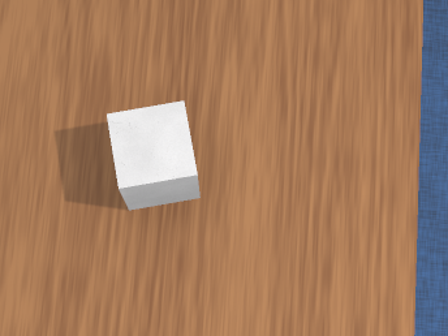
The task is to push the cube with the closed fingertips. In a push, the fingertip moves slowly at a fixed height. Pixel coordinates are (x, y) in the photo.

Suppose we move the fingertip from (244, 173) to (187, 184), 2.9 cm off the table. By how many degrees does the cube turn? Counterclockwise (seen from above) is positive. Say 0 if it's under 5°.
-24
